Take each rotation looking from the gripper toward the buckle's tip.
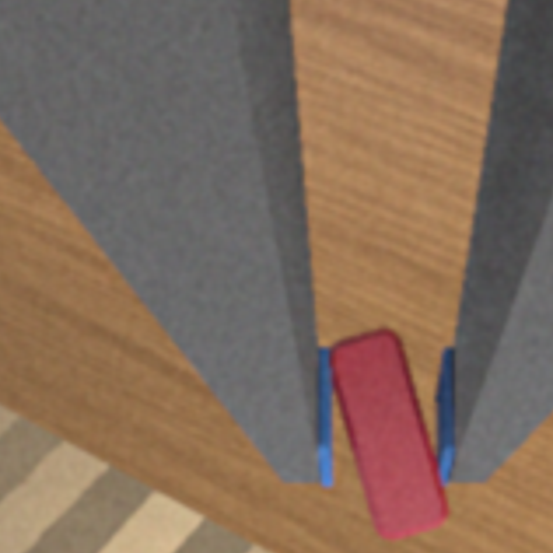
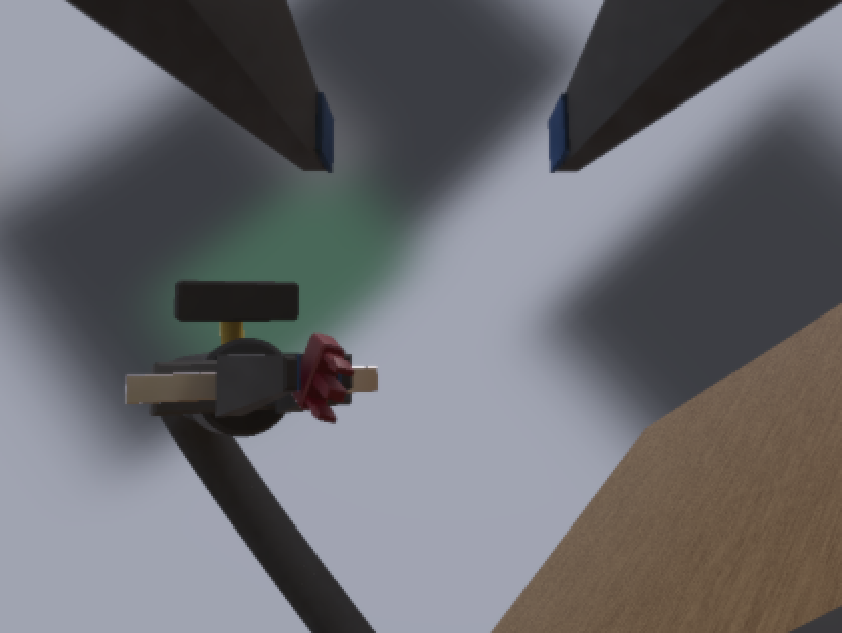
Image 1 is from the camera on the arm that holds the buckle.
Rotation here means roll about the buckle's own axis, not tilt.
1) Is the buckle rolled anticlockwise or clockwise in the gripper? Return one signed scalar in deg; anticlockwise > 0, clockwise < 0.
16.2

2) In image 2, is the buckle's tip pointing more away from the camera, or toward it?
toward
